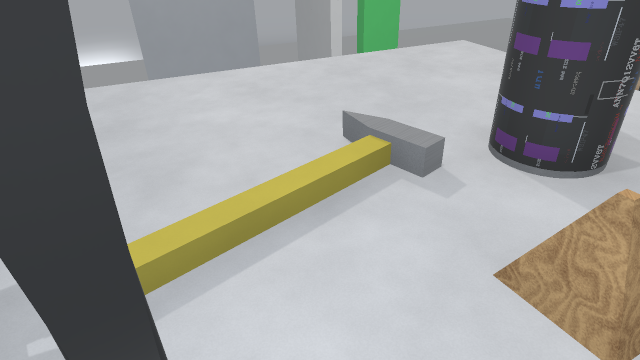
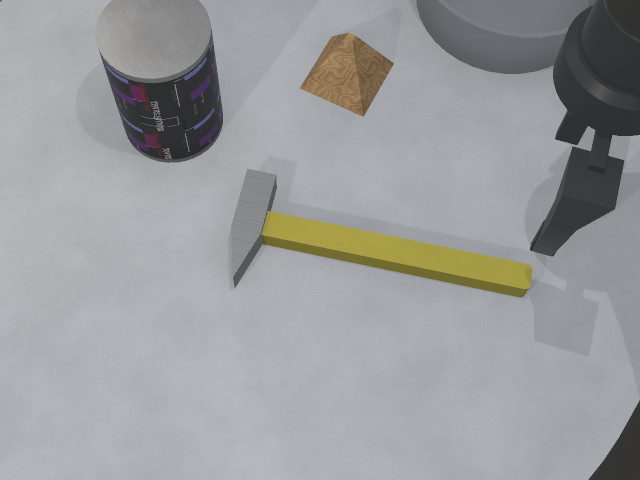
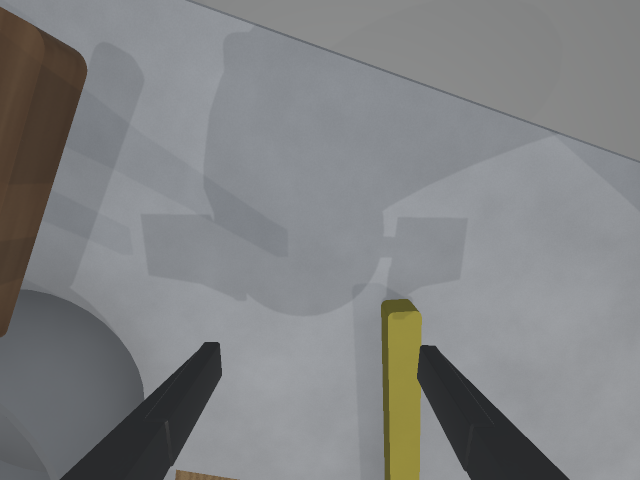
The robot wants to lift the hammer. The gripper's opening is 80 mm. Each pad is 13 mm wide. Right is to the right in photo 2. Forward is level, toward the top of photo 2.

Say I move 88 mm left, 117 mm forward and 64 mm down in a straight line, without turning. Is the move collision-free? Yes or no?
No
